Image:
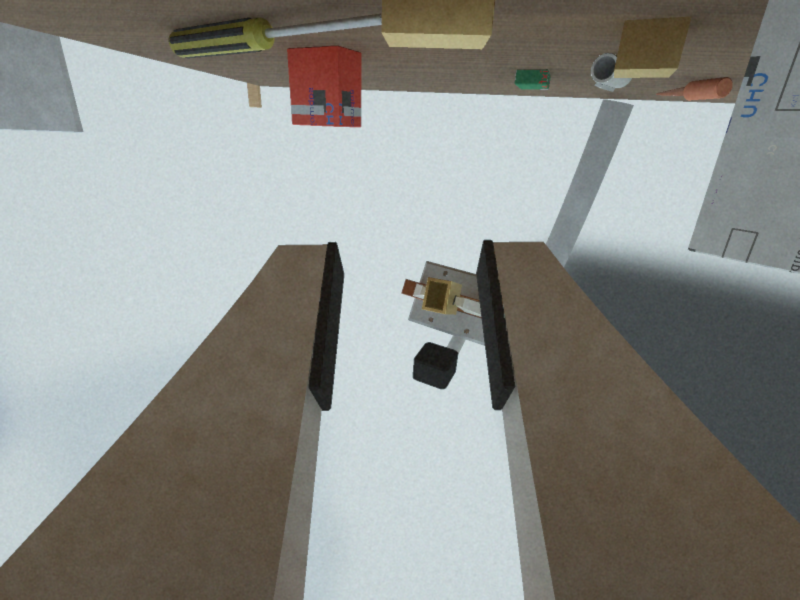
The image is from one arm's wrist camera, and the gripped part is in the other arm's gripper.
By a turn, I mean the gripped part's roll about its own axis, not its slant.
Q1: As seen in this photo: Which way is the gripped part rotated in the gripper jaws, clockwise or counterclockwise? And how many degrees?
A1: counterclockwise, 5 deg

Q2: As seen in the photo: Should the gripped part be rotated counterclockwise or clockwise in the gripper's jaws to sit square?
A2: clockwise

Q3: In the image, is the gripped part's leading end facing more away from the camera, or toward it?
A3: toward
